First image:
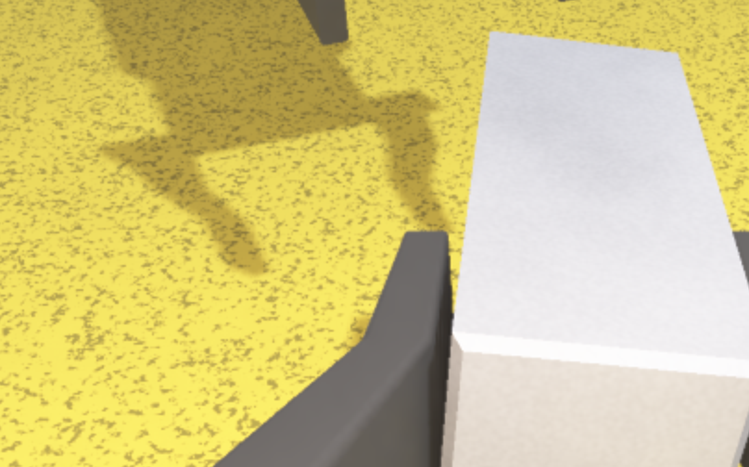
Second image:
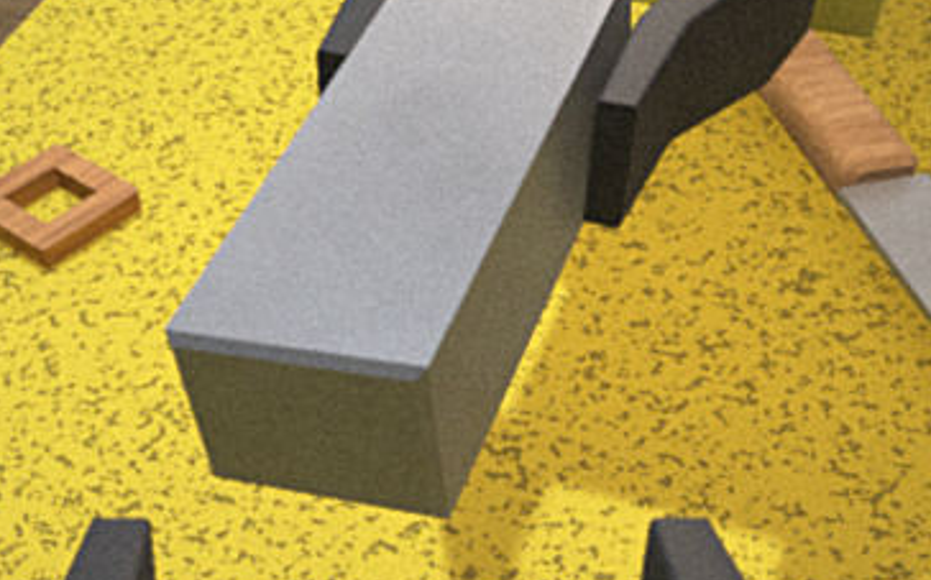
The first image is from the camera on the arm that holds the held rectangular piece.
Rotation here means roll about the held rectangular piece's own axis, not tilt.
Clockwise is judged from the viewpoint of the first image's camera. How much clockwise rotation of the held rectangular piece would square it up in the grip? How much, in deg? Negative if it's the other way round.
-7

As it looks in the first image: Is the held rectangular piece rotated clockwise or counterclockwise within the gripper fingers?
Clockwise

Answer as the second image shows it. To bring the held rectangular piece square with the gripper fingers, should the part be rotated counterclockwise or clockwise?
Clockwise
